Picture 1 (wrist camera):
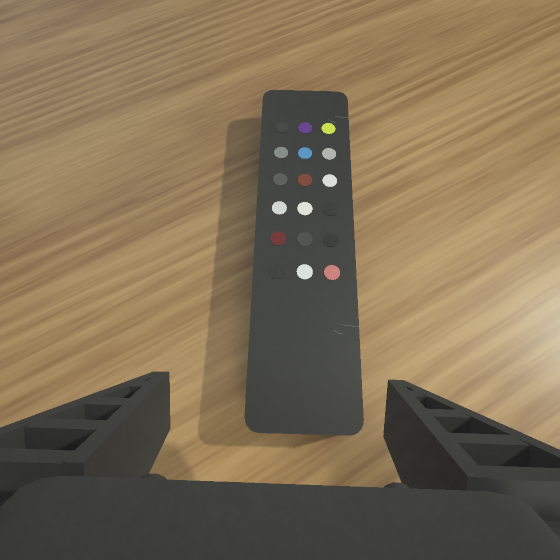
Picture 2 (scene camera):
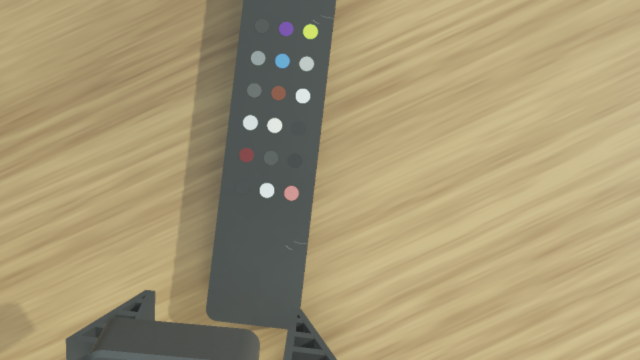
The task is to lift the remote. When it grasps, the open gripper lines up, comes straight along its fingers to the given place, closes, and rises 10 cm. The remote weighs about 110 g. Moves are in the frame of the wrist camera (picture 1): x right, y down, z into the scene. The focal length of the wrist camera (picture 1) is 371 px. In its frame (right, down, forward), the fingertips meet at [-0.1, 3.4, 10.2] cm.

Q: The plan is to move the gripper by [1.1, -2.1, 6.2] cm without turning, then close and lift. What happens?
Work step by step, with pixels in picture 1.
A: Open fingertips: [237, 306] and [371, 311]
Their height above the table: 1.2 cm
Way in: clear.
The fingers overlap it by 1.2 cm from their tips.
Width at the pads: 4.5 cm
Once gripped, the pads press on it head-on.
Weight: about 110 g
Center of mass: [303, 240]
The pads can hold that.
Answer: It's held firmly, and lifts cleanly.
